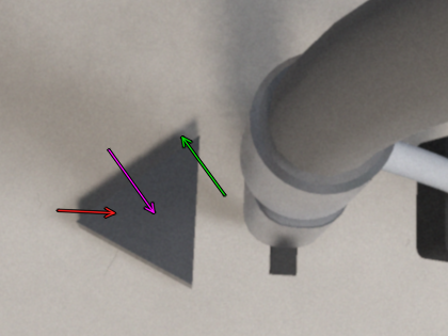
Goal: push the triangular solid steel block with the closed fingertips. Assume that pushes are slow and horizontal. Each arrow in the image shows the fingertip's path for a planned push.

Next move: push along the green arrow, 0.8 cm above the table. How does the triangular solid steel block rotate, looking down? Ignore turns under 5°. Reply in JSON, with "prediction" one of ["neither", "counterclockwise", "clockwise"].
{"prediction": "counterclockwise"}
